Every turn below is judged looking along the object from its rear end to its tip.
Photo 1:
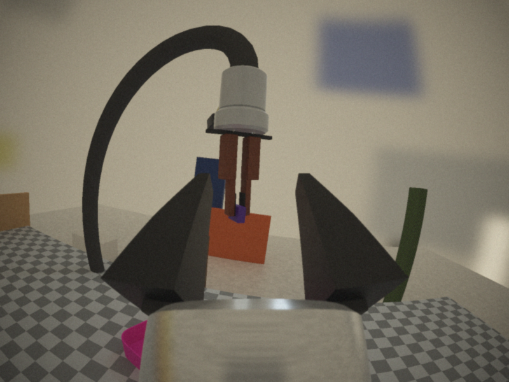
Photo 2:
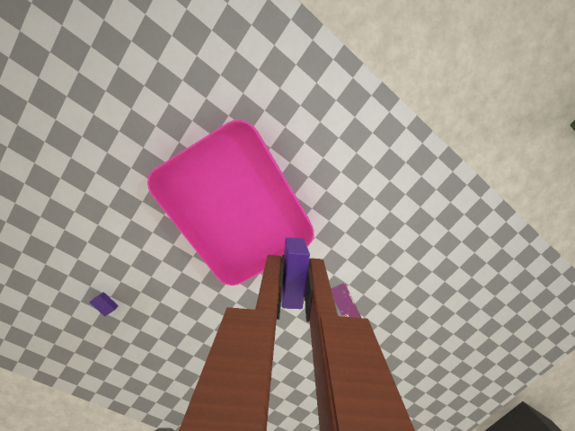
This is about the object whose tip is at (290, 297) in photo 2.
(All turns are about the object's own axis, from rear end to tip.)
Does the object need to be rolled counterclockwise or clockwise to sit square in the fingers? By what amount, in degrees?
Clockwise, 5°
